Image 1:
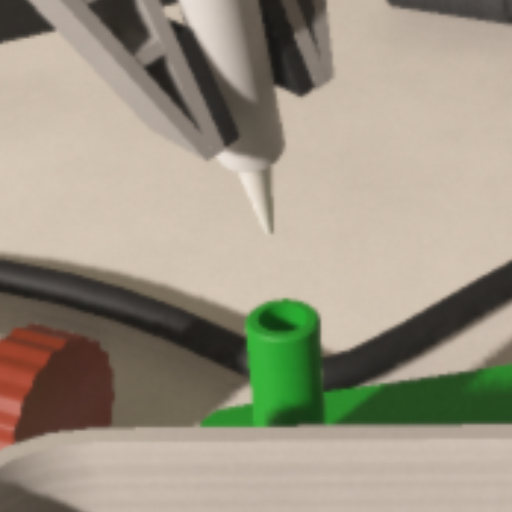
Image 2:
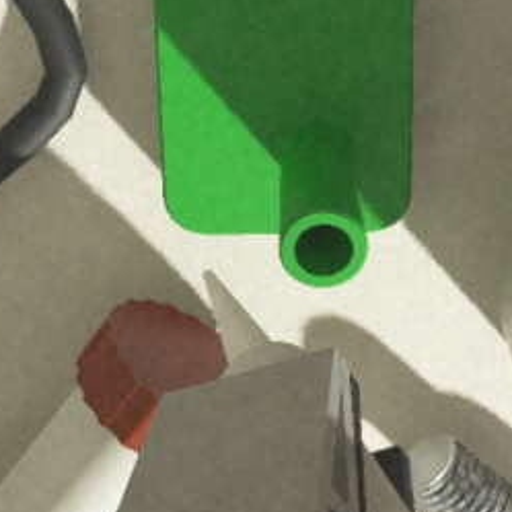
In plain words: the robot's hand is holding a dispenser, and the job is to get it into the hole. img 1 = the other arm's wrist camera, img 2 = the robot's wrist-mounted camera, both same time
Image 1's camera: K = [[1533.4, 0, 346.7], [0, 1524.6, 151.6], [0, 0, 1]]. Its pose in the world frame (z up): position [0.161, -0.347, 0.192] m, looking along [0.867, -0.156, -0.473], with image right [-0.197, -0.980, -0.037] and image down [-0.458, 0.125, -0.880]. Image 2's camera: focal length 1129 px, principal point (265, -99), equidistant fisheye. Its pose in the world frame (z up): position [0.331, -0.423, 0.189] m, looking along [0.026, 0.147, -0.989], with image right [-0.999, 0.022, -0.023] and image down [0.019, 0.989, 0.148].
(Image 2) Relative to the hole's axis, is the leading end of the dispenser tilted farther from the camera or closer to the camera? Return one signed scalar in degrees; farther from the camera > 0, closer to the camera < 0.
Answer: -7

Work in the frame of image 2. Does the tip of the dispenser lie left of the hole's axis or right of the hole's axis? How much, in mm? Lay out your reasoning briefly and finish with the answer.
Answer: Leading end at (207, 273), hole at (323, 250)
Gap along the axis ≈ 6.2 mm
Pushed straight in, it lands at (211, 248)
Its miss has a component of 112.0 px left
Scale that way ≈ 9.15 px/mm
Offset = 112.0 / 9.15 = 12.2 mm
So: 12.2 mm left

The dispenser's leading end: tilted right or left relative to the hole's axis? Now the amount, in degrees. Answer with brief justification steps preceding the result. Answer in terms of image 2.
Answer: Leading end at (207, 273)
10 mm back along its center line: (237, 328)
If it were straight, that would be at (200, 320)
The difference has a component of 36.8 px right
At about 10.34 px/mm, that's 36.8 / 10.34 = 3.6 mm
Its rear end leans asin(3.6 / 10) = 21° that way, so its leading end points left
So: 21° left
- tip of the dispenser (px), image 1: (269, 231)
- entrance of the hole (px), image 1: (282, 318)
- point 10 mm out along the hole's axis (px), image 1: (278, 254)
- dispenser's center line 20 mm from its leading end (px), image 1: (248, 138)
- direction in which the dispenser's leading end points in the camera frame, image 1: [0.09, 0.64, 0.76]
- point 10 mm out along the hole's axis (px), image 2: (326, 293)
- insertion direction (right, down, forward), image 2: [0.02, -0.15, 0.99]
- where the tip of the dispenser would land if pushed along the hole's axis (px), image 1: (271, 269)

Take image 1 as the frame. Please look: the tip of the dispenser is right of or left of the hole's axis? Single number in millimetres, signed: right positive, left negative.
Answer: -1.0

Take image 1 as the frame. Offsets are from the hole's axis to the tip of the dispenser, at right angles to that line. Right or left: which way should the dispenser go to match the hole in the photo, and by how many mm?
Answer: Right, 1.0 mm
